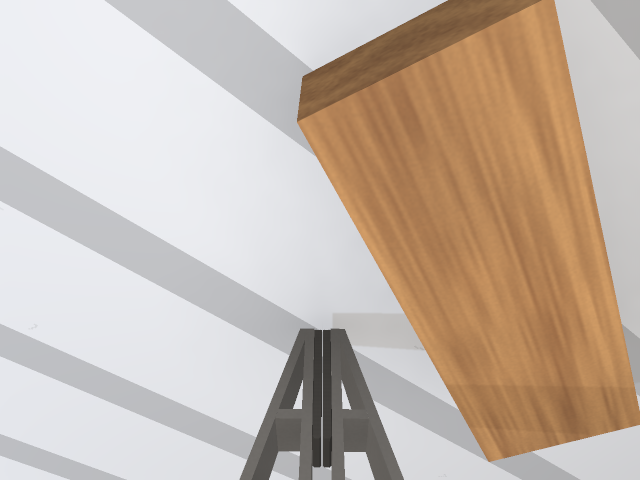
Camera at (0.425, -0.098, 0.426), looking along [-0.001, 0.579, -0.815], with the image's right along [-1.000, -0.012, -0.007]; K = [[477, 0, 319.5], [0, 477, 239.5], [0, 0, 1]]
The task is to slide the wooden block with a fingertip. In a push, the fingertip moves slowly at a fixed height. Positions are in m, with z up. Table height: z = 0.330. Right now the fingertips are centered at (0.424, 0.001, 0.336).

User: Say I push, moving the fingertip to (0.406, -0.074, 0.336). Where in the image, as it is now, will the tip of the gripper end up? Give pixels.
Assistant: (423, 64)

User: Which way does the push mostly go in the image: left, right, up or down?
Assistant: up

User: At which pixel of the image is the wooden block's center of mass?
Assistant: (493, 271)

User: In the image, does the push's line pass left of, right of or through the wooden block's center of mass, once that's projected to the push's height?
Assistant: Left of it

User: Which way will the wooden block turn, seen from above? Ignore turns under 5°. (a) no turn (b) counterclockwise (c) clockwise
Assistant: c
